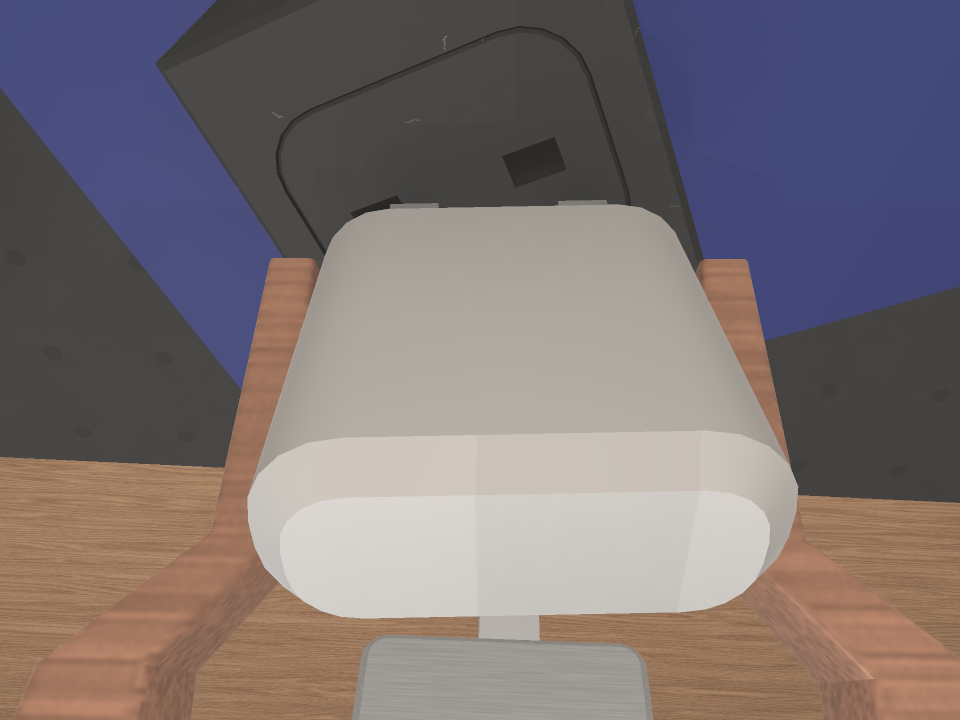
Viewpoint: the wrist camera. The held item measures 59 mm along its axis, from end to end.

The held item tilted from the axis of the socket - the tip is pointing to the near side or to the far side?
far side
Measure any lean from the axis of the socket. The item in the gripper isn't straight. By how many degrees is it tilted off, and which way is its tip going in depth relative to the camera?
5°, tip away from the camera
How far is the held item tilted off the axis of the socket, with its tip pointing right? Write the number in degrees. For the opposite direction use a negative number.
-2
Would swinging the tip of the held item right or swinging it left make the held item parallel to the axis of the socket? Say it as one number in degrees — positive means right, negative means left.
2
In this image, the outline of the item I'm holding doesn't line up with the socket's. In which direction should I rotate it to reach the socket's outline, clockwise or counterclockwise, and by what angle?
Counterclockwise, 22°.
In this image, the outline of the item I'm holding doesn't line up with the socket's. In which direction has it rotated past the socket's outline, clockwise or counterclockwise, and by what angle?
Clockwise, 22°.
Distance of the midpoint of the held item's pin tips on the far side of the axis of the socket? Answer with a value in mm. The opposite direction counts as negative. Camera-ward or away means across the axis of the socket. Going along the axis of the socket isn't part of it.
2.5
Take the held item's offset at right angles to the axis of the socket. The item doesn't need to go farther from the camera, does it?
No, it doesn't.
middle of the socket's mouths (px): (455, 191)
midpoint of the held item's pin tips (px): (498, 214)
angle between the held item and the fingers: 32°
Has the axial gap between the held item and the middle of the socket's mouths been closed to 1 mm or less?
yes
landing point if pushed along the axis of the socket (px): (498, 211)
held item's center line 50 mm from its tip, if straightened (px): (491, 507)
